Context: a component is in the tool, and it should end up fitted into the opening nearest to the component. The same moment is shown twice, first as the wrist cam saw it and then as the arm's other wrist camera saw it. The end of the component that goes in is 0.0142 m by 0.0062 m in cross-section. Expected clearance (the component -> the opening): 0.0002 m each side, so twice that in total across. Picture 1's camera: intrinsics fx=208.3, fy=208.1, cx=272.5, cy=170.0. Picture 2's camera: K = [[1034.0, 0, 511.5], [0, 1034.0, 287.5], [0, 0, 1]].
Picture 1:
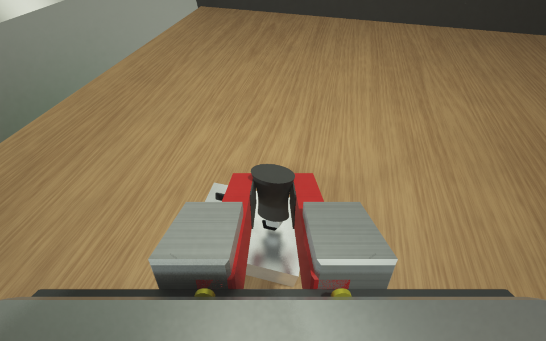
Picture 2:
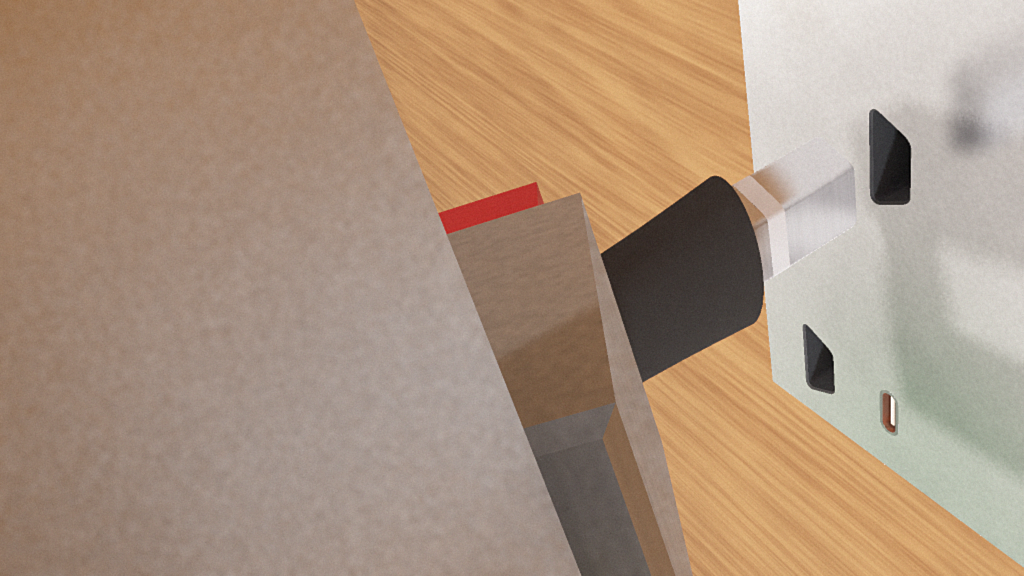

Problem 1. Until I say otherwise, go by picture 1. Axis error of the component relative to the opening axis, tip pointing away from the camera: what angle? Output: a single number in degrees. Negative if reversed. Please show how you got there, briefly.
If it were straight, the component would be seen about 23° from end-on
It's seen about 20° from end-on
Its rear end leans 23 - 20 = 3° towards the camera, so its tip points away from the camera
Final answer: +3
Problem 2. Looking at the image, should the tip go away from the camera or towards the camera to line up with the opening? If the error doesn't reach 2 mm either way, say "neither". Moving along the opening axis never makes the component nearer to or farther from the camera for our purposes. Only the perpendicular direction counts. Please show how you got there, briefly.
Picture 1: tip at x=273, y=223, opening at x=270, y=225
Picture 2: tip at x=838, y=188, opening at x=889, y=164
Let g be the gap along the axis, d the offset away from picture 1's camera, and s the offset to the right in picture 1
s ≈ 2.5 mm
In picture 1 it looks 1.5 mm out along the axis: 0.38 g + 0.92 d - 0.02 s = 1.5
In picture 2 it looks 6.9 mm out along the axis: 0.8 g + 0.53 d - 0.29 s = 6.9
Solving: g = 11.6 mm, d = -3.1 mm
Final answer: away
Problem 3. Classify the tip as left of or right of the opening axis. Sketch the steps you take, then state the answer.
Tip at x=273, y=223, opening at x=270, y=225
Gap along the axis ≈ 11.6 mm
Pushed straight in, it lands at x=273, y=229
Its miss has a component of 3.0 px right
Scale that way ≈ 1.22 px/mm
Offset = 3.0 / 1.22 = 2.5 mm
Final answer: right
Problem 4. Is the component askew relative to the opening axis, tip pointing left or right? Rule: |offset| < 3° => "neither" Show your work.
Tip at x=273, y=223
50 mm back along its center line: x=272, y=191
If it were straight, that would be at x=273, y=188
The difference has a component of 0.5 px left
At about 1.74 px/mm, that's 0.5 / 1.74 = 0.3 mm
Its rear end leans asin(0.3 / 50) = 0° that way
Final answer: neither
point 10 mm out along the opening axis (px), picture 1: x=270, y=220
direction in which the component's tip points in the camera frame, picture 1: [0.01, 0.57, 0.82]
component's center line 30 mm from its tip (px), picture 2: x=658, y=297
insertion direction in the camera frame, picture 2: [0.84, -0.46, 0.29]
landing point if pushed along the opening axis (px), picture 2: x=903, y=150
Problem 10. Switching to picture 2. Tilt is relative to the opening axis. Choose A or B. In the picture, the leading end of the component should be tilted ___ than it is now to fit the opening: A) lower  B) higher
A
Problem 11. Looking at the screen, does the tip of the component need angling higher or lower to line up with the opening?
Lower
